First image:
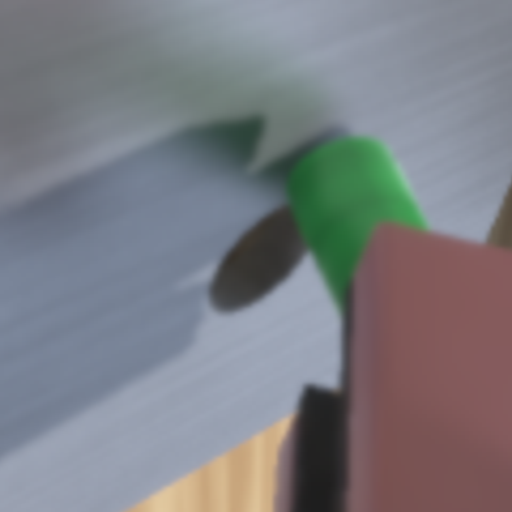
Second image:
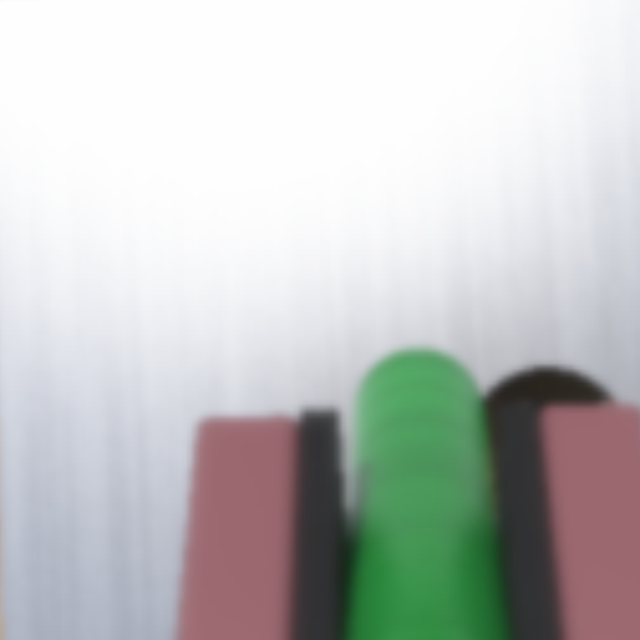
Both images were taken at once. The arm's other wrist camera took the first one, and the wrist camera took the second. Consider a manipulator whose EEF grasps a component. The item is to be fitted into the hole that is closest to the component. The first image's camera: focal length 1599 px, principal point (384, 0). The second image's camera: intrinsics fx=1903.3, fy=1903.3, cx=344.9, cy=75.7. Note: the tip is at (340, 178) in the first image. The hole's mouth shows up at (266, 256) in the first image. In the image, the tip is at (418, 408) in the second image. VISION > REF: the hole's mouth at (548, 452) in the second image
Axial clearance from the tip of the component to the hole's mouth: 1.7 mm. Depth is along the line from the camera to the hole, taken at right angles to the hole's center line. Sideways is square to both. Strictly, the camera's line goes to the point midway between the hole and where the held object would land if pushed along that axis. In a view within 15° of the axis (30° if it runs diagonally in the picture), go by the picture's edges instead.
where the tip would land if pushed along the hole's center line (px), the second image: (419, 408)
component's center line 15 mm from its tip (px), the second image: (422, 514)
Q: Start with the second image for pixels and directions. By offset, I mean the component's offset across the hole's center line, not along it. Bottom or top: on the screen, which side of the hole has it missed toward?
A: top
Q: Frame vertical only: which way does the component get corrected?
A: Toward the bottom
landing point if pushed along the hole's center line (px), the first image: (325, 163)
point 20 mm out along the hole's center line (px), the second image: (565, 466)
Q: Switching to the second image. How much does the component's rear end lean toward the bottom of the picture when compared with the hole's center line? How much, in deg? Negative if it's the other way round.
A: 22.2
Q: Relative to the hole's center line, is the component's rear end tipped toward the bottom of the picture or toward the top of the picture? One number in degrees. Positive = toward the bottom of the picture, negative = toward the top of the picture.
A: 22.2
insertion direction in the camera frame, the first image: [-0.67, -0.57, 0.47]
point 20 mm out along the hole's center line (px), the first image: (452, 446)
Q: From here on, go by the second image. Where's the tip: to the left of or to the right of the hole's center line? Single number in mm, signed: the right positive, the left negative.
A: -8.3
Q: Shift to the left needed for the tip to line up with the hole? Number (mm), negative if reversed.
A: -8.3
